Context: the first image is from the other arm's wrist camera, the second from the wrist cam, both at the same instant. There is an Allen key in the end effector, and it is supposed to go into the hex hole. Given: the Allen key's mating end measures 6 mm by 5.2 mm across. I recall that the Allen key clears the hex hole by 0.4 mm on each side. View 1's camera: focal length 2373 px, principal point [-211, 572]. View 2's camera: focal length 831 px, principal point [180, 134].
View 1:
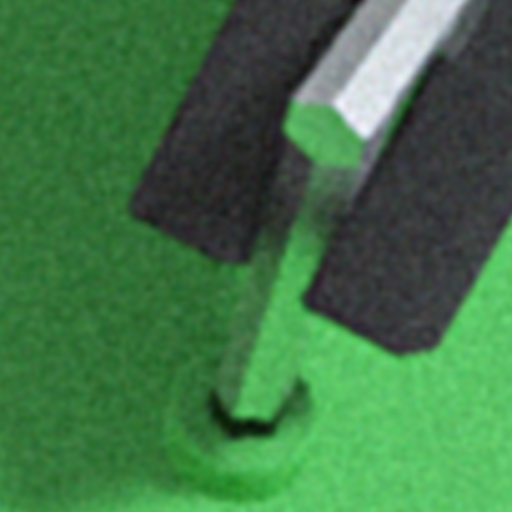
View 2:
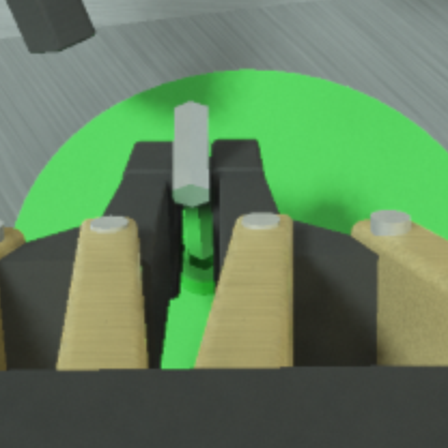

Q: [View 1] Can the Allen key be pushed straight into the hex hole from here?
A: Not yet. Turn the Allen key 7 degrees counterclockwise, as seen from its rear end. Then guide it straight in.
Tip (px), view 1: [251, 390]
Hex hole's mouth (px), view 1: [245, 406]
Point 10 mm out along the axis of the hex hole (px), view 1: [265, 340]
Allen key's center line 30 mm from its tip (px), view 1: [327, 162]
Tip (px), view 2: [202, 247]
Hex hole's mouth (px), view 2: [203, 255]
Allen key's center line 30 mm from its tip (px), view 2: [193, 153]
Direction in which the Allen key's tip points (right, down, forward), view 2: [0.07, 0.62, 0.78]
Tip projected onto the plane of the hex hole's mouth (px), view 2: [203, 254]
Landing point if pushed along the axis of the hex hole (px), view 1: [245, 408]
